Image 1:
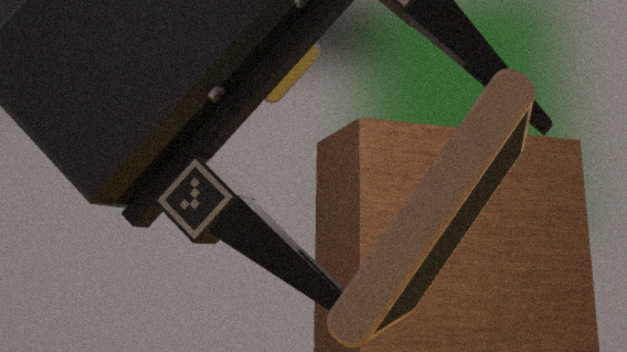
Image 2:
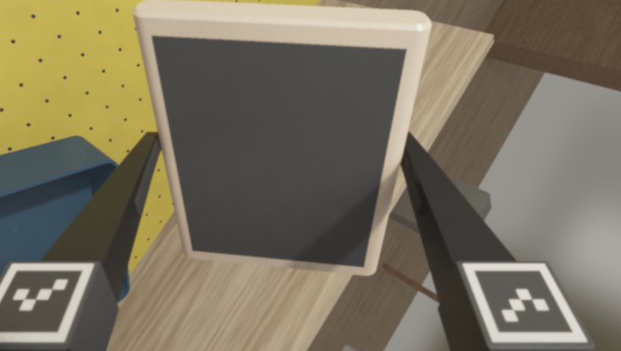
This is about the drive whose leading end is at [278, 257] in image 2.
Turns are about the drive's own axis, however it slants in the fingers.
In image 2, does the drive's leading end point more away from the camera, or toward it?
away

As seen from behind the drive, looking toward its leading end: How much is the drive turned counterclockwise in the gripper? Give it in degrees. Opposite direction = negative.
-7

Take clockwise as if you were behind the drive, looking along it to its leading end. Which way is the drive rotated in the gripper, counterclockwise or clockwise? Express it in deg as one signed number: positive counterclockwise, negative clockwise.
-7

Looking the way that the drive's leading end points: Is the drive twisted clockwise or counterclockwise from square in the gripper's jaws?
clockwise

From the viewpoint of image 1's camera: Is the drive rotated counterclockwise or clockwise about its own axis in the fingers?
counterclockwise
